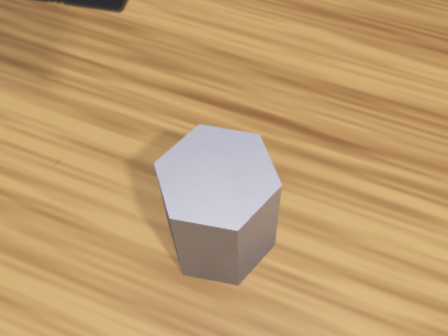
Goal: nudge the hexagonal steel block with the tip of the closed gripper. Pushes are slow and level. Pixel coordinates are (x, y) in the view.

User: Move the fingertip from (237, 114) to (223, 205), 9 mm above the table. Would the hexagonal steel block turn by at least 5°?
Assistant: No.
